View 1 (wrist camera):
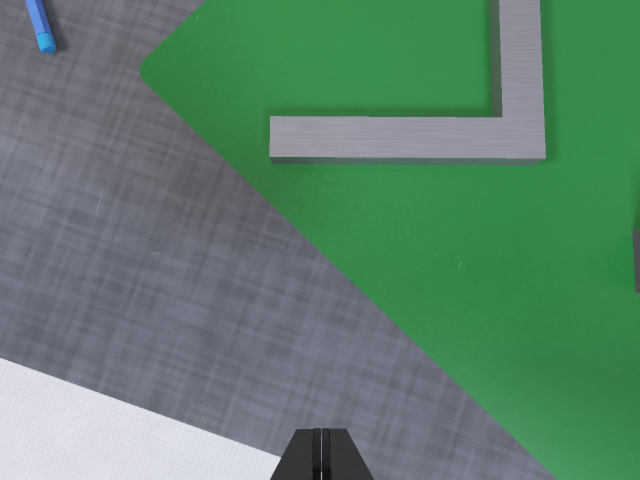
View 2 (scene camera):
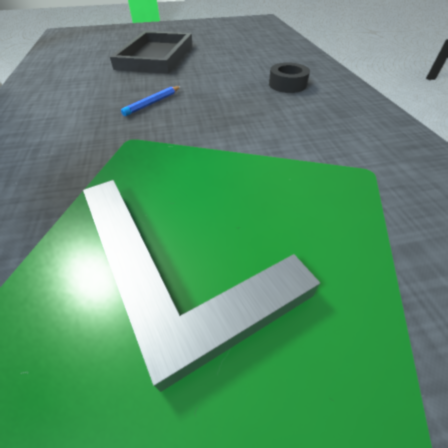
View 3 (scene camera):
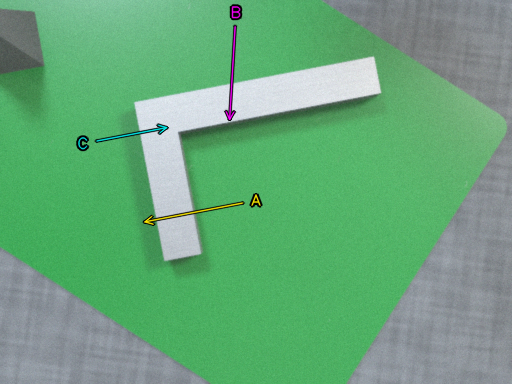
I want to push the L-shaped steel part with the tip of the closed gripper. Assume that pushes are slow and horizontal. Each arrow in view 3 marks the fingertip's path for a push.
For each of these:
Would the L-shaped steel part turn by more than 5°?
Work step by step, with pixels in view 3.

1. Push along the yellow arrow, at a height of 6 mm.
Center of mass: (229, 132)
Path: (242, 203) to (144, 221)
Looking along the push, its line passes 45 mm left of the center of mass.
Pushing on the left turns it clockwise.
Answer: Yes
